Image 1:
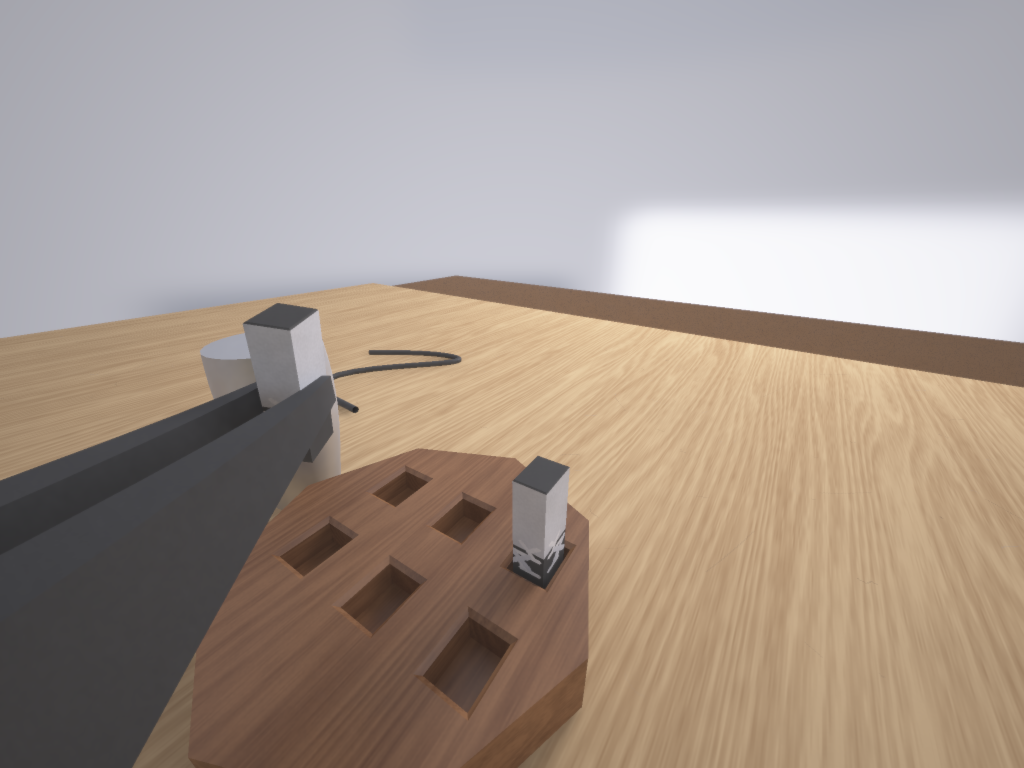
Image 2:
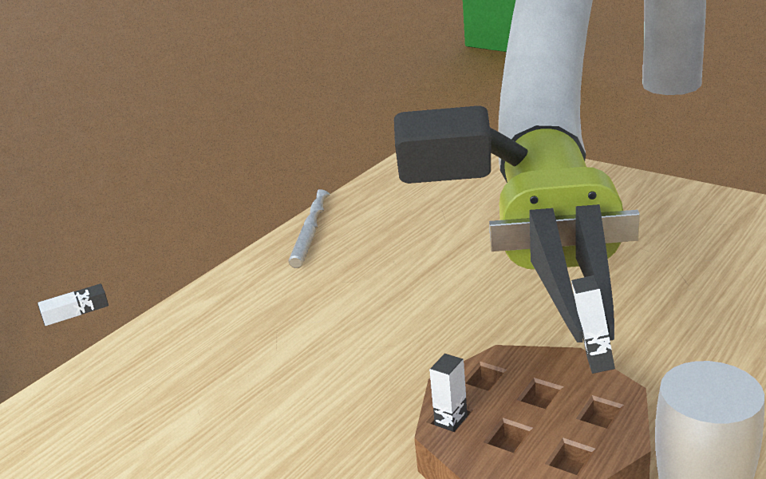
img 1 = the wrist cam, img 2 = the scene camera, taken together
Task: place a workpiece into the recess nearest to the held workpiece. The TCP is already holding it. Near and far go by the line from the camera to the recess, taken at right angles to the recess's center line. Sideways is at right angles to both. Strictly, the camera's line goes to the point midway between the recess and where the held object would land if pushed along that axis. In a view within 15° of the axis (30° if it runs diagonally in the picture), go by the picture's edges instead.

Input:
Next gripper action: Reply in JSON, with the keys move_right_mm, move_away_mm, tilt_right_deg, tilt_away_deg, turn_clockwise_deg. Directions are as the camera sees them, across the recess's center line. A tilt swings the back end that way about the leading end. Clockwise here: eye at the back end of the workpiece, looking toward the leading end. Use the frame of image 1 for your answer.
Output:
{"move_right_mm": -5.3, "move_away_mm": -5.1, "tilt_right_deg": -4, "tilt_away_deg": 11, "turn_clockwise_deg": 32}
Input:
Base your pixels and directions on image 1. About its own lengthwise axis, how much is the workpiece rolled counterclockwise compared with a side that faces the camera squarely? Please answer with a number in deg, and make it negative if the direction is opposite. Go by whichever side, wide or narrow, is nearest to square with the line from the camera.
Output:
-31
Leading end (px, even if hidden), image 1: (305, 445)
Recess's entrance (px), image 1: (316, 544)
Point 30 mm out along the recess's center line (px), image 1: (295, 476)
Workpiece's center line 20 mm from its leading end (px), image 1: (297, 396)
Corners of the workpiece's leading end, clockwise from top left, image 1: (300, 430), (331, 434), (311, 462), (276, 458)
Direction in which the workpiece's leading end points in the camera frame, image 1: [-0.16, 0.84, 0.52]
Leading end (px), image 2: (601, 364)
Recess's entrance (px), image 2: (600, 411)
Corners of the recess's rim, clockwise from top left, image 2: (593, 397), (620, 405), (606, 426), (579, 417)
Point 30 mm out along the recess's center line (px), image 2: (600, 366)
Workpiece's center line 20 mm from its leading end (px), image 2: (594, 330)
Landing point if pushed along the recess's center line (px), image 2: (599, 420)
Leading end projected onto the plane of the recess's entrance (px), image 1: (329, 529)
